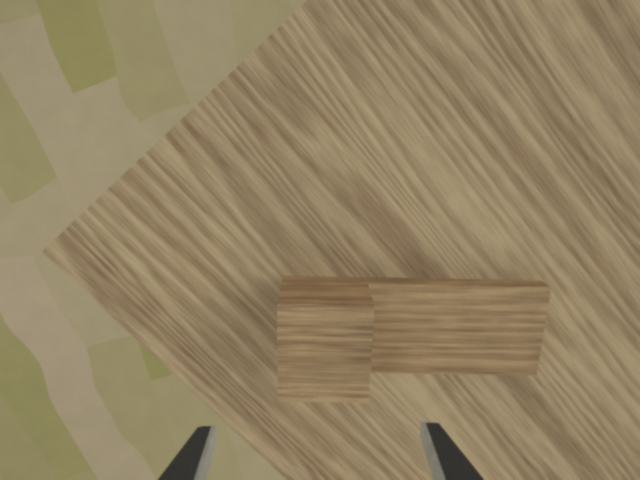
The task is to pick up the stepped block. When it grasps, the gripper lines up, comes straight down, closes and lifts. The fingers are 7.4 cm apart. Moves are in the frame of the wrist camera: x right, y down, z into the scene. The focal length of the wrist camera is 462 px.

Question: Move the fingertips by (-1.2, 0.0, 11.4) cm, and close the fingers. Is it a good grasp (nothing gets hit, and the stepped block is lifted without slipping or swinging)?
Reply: No.

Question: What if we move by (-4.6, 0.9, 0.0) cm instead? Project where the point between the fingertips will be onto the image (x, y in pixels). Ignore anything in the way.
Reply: (191, 455)

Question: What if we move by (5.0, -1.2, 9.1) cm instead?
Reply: (407, 342)

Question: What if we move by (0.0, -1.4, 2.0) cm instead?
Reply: (318, 377)
